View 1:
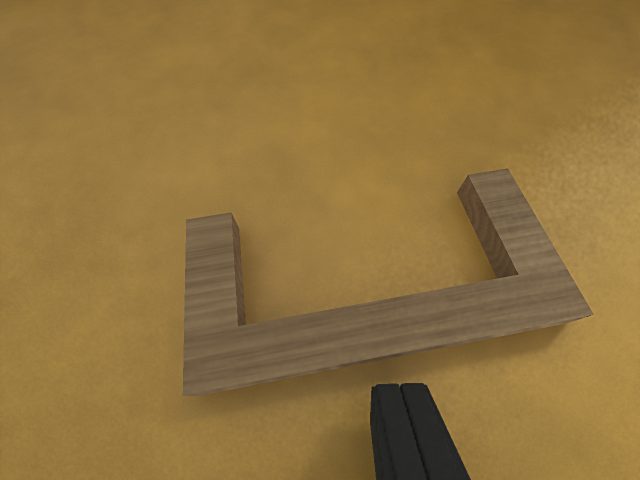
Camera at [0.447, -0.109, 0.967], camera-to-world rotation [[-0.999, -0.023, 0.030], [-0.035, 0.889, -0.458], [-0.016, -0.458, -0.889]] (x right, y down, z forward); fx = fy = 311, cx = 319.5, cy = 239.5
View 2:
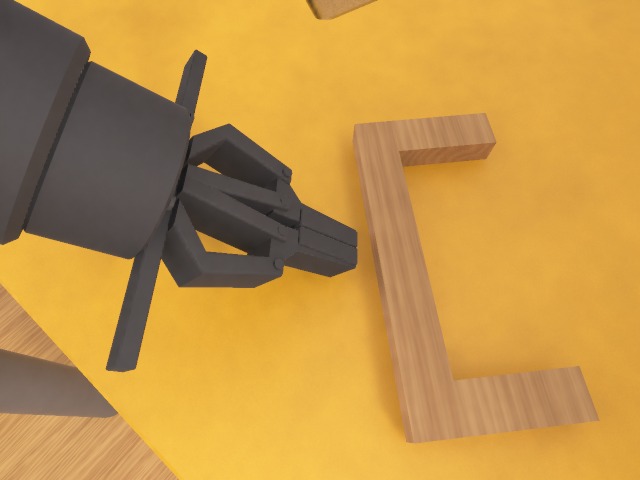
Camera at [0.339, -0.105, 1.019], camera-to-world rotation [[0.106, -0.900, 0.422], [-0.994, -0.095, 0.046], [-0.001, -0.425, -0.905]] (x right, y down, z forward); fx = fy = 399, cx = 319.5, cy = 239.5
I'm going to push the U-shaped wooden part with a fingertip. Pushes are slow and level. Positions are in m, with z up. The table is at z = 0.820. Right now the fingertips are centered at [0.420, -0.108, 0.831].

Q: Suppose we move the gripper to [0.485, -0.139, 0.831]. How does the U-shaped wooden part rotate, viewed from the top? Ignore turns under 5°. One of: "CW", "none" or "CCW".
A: CW
